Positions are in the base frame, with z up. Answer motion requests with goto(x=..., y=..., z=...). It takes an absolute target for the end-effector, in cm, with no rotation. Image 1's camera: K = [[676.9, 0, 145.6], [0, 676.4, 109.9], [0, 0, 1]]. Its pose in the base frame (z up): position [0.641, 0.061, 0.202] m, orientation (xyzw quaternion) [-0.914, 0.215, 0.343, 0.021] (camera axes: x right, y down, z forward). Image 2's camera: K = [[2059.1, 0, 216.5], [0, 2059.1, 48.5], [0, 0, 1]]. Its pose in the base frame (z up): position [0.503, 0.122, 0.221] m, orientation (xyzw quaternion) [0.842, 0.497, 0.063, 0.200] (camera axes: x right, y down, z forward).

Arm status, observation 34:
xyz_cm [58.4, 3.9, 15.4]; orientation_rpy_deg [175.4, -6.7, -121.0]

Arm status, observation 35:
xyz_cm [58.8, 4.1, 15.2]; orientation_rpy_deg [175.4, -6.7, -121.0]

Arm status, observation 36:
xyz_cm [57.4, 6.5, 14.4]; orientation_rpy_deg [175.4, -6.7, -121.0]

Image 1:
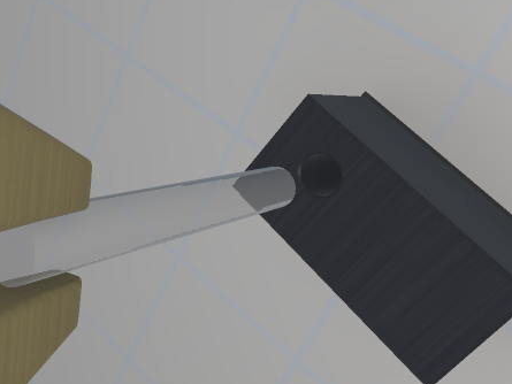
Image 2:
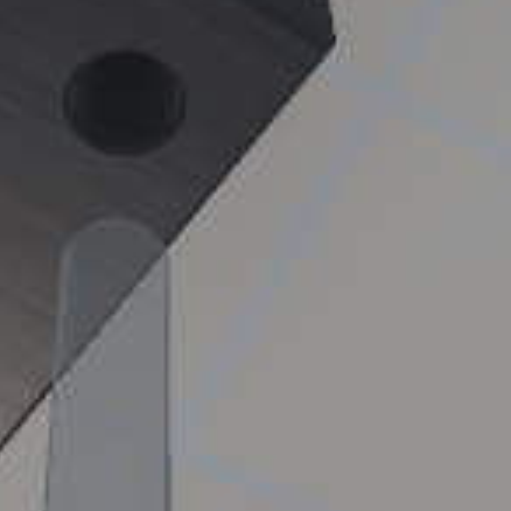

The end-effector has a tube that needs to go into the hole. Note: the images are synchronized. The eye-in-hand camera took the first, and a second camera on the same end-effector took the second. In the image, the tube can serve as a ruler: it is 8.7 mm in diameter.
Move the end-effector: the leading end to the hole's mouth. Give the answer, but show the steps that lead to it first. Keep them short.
Now at [57.4, 6.5, 14.4]
Move by [-0.3, -0.1, -2.5]
x: 57.4 - 0.3 = 57.1
y: 6.5 - 0.1 = 6.4
z: 14.4 - 2.5 = 11.9
=> goto(x=57.1, y=6.4, z=11.9)
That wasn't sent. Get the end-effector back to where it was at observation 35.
goto(x=58.8, y=4.1, z=15.2)
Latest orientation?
[175.4, -6.7, -121.0]
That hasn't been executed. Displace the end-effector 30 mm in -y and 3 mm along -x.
goto(x=57.1, y=3.5, z=14.4)
